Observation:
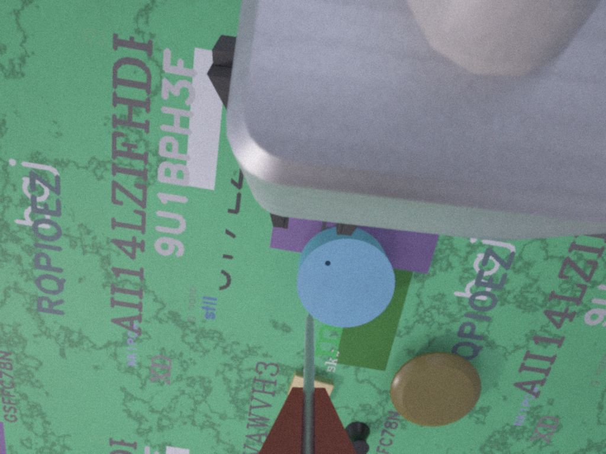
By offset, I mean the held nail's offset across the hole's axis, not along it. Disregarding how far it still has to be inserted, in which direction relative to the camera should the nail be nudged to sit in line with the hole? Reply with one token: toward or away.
away
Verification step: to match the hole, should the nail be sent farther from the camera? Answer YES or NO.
YES
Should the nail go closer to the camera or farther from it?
Farther
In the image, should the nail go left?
No
